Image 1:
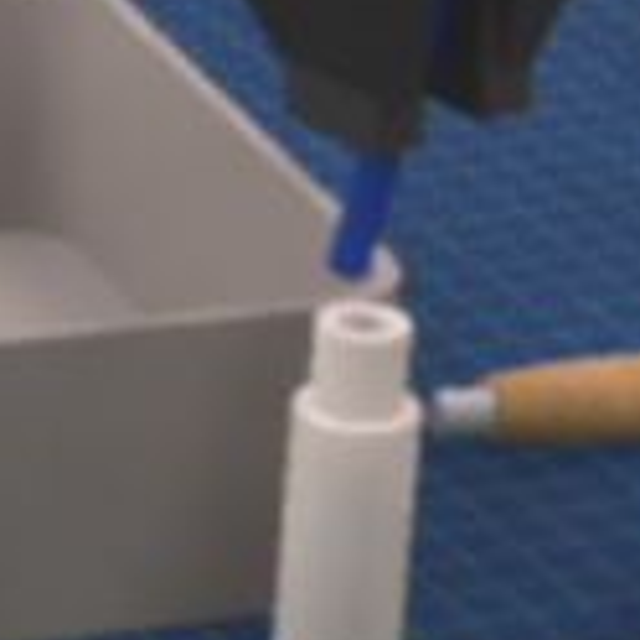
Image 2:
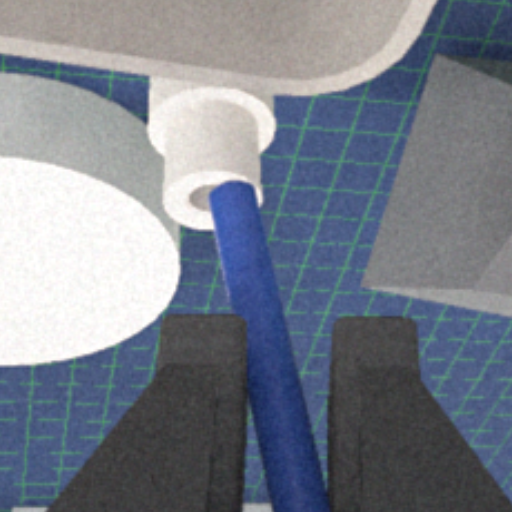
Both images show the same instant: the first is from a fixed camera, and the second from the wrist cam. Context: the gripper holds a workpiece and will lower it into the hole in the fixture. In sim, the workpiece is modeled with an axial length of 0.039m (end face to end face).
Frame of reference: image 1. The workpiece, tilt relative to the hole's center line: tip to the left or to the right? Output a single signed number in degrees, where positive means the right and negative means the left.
-11
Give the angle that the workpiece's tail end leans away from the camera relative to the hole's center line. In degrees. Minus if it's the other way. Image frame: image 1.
+2
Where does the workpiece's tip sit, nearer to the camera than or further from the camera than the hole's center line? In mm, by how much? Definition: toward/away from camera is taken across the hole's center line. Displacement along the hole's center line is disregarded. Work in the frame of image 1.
Further, 6 mm
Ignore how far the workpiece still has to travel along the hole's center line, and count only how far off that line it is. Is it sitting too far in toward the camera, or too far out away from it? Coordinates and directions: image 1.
Too far out away from it
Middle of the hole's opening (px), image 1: (364, 321)
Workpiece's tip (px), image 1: (345, 273)
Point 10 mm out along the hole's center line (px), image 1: (370, 241)
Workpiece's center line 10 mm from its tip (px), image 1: (367, 195)
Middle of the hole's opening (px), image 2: (212, 201)
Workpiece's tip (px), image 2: (230, 188)
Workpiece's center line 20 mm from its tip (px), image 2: (267, 358)
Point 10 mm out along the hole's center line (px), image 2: (213, 275)
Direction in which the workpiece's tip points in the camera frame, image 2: [-0.25, -0.78, 0.58]
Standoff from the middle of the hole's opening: 3 mm
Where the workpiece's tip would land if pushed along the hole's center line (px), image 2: (229, 165)
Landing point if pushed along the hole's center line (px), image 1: (343, 298)
